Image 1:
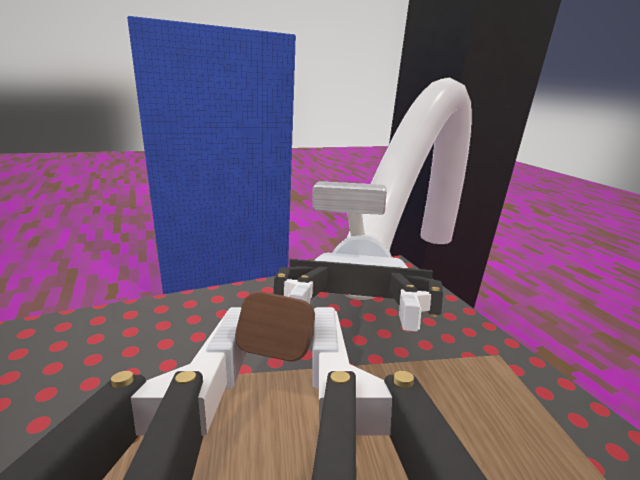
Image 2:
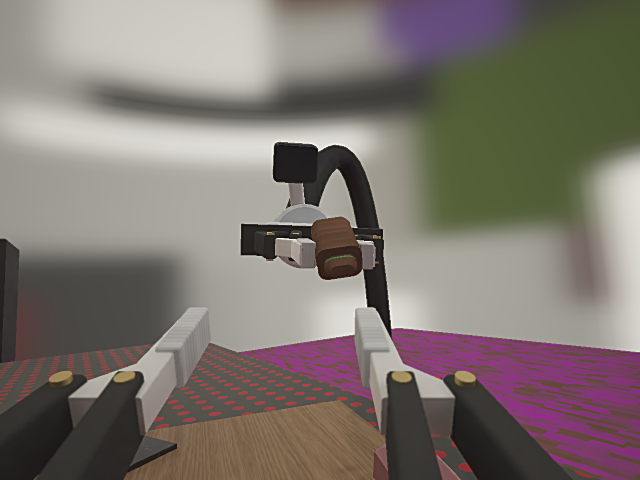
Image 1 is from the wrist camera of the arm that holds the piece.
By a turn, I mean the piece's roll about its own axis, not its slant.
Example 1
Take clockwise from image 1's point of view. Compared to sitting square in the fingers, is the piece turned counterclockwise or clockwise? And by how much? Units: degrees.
Clockwise, 11°
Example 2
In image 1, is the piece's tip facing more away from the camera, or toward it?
Away
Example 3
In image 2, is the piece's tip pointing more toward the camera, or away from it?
Toward
